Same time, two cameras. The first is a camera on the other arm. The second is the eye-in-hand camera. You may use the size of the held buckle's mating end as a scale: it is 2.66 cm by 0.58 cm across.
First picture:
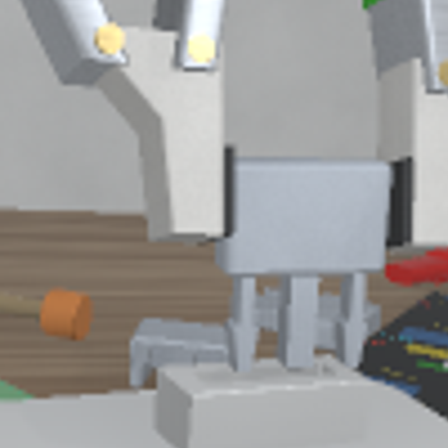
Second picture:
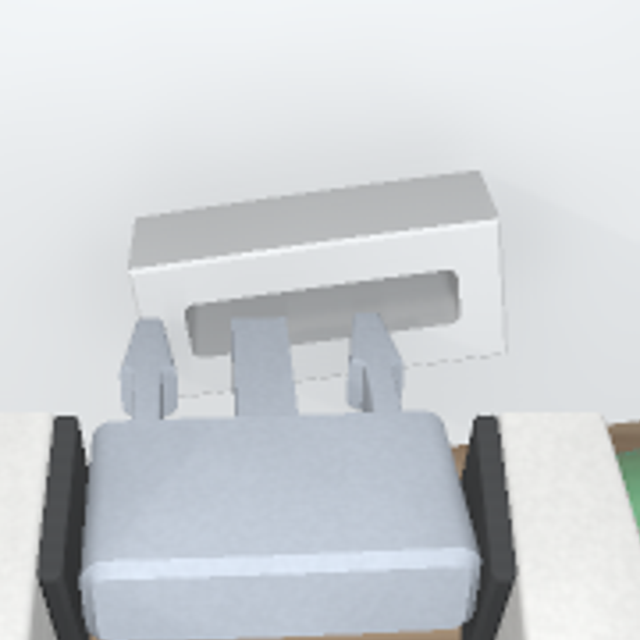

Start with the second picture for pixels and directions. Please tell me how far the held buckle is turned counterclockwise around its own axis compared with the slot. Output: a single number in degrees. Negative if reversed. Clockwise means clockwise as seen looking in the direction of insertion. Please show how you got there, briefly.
Across its leading end, its midline runs from (137, 343) to (378, 336)
Matched to the slot, that would run from (139, 358) to (378, 321)
So it's rolled about 8° clockwise
=> -8

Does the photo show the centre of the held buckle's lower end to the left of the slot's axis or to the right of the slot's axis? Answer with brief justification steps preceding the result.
Leading end at (258, 340), slot at (323, 314)
Gap along the axis ≈ 0.6 mm
Pushed straight in, it lands at (258, 336)
Its miss has a component of 66.9 px left
Scale that way ≈ 10.12 px/mm
Offset = 66.9 / 10.12 = 6.6 mm
=> left

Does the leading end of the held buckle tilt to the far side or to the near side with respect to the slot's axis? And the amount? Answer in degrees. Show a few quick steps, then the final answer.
If it were straight, the held buckle would be seen about 31° from end-on
It's seen about 33° from end-on
Its tail end leans 33 - 31 = 2° to the far side, so its leading end points to the near side
=> near side, 2°

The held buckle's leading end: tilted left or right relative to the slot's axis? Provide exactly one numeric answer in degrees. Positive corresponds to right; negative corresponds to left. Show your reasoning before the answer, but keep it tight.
Leading end at (258, 340)
30 mm back along its center line: (277, 543)
If it were straight, that would be at (265, 533)
The difference has a component of 10.8 px right
At about 12.51 px/mm, that's 10.8 / 12.51 = 0.9 mm
Its tail end leans asin(0.9 / 30) = 2° that way, so its leading end points left
=> -2

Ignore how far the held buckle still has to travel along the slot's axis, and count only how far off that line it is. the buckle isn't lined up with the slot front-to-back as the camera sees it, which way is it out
back, away from the camera

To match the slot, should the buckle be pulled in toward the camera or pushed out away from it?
Pulled in

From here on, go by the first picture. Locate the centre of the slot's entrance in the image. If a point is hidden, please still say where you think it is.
(265, 373)

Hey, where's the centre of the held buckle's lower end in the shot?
(294, 364)

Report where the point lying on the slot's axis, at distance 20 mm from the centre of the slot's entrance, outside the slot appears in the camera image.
(276, 265)

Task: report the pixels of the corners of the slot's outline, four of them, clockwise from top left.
(191, 372), (321, 363), (337, 373), (205, 384)

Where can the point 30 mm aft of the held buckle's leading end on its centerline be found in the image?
(304, 202)

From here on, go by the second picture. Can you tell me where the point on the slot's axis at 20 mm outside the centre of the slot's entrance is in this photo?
(337, 430)

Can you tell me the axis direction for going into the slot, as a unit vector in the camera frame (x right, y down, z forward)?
[-0.03, -0.57, 0.82]

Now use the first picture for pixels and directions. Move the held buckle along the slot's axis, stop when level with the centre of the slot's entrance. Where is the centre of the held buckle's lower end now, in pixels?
(294, 368)

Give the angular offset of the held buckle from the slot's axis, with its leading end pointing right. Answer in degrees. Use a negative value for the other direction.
2
